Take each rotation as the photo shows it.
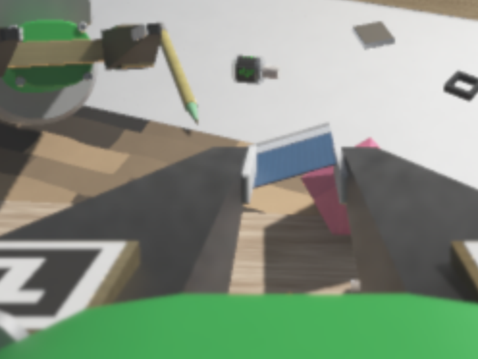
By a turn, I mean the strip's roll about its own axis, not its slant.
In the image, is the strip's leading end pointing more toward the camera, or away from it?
away
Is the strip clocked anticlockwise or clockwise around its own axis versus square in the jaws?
anticlockwise
